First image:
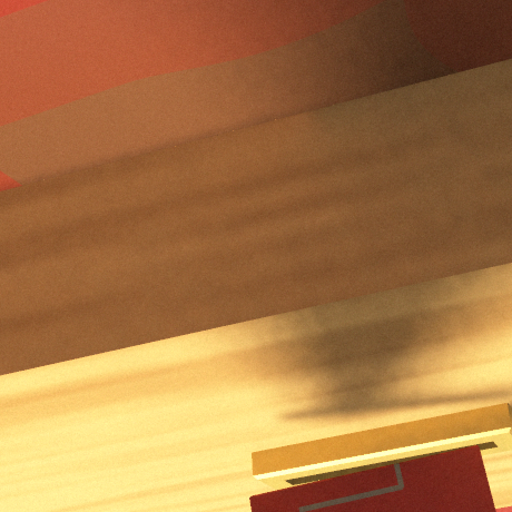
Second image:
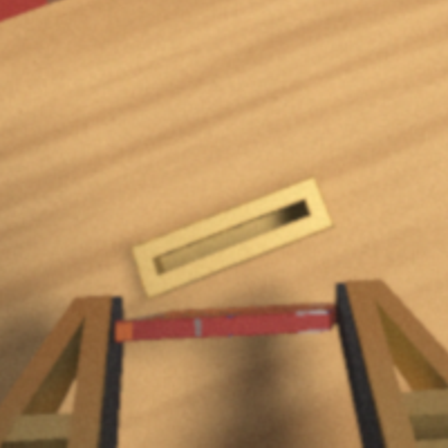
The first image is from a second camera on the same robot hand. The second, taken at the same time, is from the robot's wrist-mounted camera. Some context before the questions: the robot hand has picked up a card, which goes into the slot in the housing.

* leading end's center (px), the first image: (365, 472)
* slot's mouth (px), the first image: (390, 463)
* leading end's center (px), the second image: (255, 313)
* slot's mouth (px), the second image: (232, 236)
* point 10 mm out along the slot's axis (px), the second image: (230, 235)
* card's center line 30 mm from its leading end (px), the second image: (223, 325)
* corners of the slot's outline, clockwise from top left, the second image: (151, 257), (305, 197), (311, 215), (157, 276)
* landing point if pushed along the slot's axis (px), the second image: (255, 312)
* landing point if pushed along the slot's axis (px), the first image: (362, 439)
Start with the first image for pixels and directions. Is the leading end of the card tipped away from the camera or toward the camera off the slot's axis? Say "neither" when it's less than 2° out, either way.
neither
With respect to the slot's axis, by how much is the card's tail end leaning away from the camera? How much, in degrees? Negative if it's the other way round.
1
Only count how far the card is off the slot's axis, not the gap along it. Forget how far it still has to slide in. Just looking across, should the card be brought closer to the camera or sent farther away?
farther away
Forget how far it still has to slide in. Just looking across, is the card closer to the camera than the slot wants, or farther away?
closer
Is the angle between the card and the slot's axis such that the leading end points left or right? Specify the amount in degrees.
left, 7°
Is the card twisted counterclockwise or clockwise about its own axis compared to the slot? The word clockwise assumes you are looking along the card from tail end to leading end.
clockwise
